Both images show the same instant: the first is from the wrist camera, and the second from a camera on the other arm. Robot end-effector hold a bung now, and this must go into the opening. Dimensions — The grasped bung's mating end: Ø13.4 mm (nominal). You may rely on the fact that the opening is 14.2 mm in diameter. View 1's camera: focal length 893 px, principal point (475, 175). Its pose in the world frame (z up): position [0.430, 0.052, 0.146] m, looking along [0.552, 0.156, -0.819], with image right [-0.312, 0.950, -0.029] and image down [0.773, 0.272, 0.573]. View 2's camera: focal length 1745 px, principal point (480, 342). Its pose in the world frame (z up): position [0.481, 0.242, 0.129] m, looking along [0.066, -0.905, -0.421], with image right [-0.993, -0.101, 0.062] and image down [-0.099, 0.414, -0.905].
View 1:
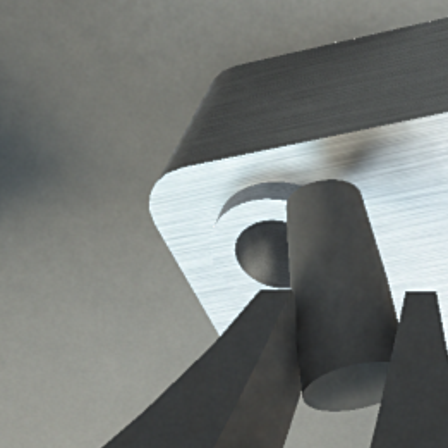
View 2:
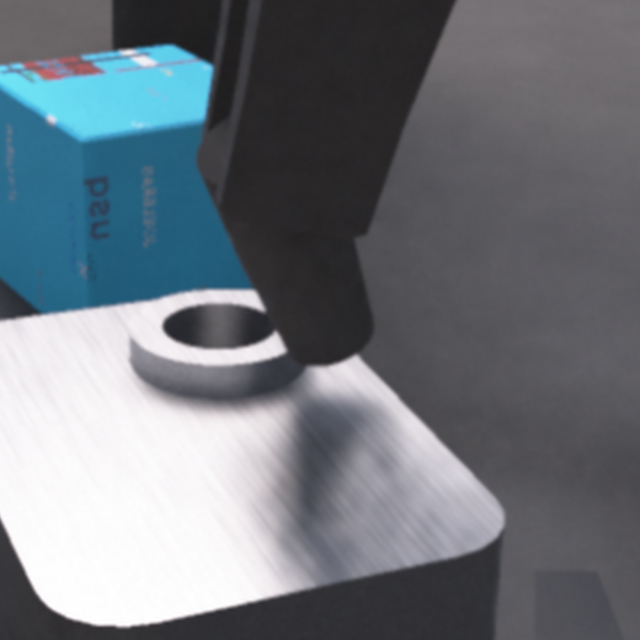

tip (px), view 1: (324, 202)
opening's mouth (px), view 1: (279, 255)
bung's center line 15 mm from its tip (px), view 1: (340, 290)
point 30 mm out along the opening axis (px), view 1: (231, 403)
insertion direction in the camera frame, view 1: [0.03, -0.57, 0.82]
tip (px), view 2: (329, 333)
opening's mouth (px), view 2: (219, 325)
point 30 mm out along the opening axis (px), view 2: (219, 93)
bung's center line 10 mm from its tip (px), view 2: (307, 273)
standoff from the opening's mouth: 2.5 mm
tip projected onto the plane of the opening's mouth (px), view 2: (329, 352)
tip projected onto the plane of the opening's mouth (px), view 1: (327, 192)

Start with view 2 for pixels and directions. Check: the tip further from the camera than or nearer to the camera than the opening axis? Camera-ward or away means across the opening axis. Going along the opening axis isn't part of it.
nearer

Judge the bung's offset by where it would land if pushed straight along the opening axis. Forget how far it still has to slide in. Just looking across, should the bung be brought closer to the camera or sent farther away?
farther away

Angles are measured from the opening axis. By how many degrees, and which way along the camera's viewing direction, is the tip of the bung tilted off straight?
19° away from the camera

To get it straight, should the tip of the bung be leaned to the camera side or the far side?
Lean it 19° to the camera side.

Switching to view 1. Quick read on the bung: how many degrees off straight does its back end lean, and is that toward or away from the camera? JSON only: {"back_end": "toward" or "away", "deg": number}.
{"back_end": "away", "deg": 13}

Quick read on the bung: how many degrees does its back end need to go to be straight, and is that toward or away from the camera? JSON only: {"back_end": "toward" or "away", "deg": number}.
{"back_end": "toward", "deg": 13}
